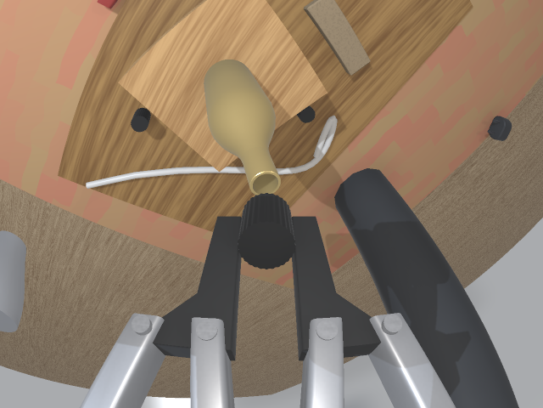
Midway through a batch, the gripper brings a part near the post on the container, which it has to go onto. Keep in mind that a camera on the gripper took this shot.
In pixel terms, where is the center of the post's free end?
(265, 184)

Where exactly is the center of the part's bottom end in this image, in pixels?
(266, 215)

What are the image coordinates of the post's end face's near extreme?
(261, 172)

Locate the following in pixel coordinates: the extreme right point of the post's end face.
(280, 179)

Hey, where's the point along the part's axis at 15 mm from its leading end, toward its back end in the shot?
(266, 241)

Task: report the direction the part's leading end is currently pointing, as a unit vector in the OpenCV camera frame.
[-0.01, -0.44, 0.90]

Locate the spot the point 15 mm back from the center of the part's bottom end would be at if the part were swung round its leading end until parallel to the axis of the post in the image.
(279, 252)

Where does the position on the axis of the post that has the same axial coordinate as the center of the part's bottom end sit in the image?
(272, 203)

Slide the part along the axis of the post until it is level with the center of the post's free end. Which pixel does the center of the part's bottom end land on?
(260, 196)

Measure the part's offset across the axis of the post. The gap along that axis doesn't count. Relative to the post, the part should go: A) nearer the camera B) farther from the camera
A

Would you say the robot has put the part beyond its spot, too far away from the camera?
Yes

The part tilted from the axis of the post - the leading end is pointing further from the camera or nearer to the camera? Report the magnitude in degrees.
further, 20°

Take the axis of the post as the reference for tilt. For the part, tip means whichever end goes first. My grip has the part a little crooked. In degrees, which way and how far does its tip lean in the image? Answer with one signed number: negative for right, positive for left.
-8°

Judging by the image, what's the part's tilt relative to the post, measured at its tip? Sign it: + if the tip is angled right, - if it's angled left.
8°
